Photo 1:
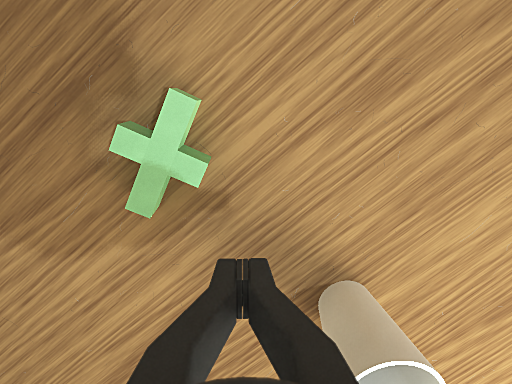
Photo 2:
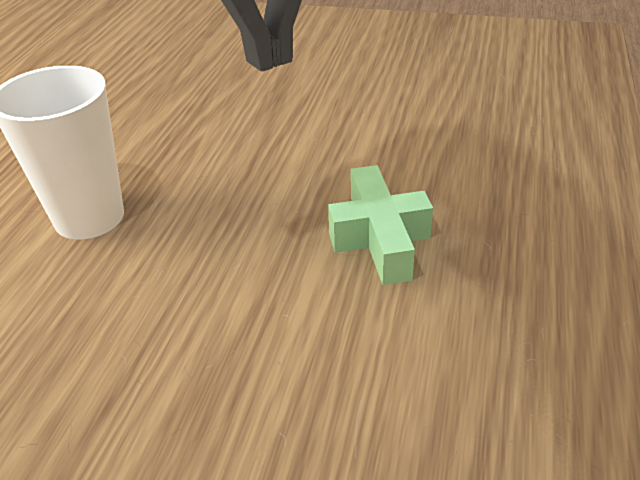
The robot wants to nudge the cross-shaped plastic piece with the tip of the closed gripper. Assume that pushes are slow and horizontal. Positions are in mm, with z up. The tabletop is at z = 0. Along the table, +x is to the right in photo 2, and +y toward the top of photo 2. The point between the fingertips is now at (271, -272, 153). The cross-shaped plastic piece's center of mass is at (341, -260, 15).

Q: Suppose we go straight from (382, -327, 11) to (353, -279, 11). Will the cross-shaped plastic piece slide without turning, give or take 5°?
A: No.
